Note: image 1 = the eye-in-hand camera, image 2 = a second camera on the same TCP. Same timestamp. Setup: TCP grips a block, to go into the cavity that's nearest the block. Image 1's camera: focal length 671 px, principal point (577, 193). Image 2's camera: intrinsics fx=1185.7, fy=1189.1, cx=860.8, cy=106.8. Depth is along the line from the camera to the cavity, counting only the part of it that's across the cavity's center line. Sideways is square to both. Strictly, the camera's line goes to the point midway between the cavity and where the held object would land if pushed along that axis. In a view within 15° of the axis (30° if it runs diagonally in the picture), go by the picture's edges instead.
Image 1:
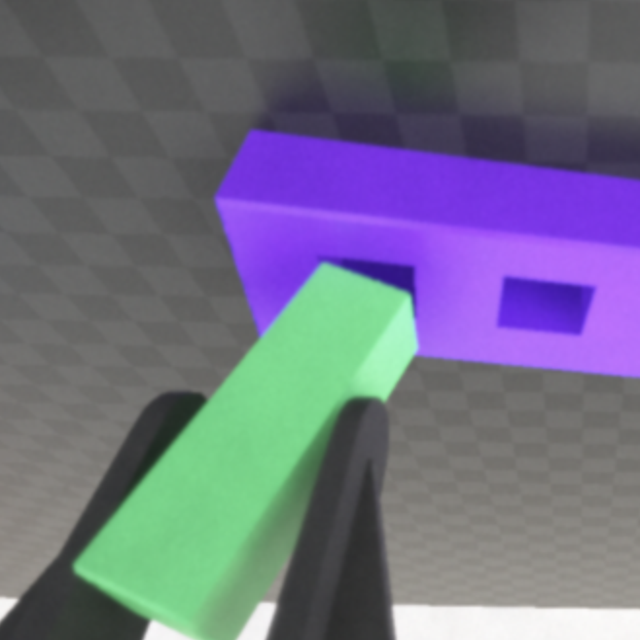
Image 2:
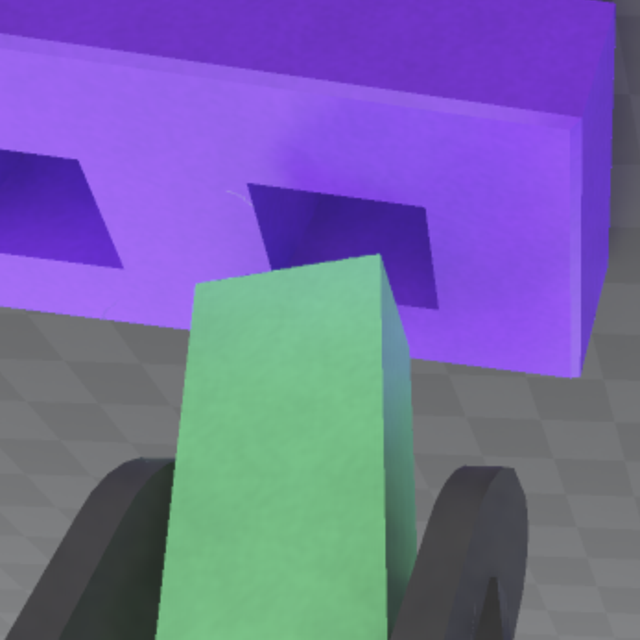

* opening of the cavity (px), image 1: (369, 288)
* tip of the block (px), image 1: (373, 304)
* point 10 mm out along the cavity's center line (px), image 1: (353, 343)
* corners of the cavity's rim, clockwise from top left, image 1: (316, 254), (415, 265), (416, 318), (326, 309)
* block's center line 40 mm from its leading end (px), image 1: (177, 579)
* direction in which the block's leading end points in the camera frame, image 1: [0.33, -0.65, 0.69]
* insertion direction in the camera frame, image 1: [0.02, -0.72, 0.69]
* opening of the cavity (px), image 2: (347, 249)
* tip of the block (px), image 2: (309, 314)
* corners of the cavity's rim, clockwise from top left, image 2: (246, 182), (425, 207), (439, 310), (276, 289)
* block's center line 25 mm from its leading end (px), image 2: (301, 590)
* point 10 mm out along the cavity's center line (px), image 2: (305, 344)
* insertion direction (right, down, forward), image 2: [0.04, -0.69, 0.72]
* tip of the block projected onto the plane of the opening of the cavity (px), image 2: (330, 268)
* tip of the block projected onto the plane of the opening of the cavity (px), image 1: (380, 278)
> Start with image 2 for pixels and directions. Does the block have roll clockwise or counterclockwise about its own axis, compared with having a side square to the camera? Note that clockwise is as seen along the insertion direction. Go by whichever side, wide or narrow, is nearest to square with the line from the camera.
counterclockwise
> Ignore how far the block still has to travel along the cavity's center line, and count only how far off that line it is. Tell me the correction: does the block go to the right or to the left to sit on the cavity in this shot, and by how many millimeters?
To the right, 1 millimeter
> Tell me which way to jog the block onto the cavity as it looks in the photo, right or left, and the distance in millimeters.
Right, 1 millimeter
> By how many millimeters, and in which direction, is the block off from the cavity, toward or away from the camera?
4 mm away from the camera
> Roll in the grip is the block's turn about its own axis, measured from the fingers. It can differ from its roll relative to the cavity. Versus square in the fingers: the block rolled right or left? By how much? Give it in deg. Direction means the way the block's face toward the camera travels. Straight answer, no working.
right, 5°
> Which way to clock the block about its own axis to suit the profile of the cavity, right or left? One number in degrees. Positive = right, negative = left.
4
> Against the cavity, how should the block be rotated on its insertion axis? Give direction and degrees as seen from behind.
Clockwise 4°
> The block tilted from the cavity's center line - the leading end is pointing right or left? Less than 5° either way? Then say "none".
left
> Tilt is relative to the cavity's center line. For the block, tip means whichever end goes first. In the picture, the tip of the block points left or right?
left
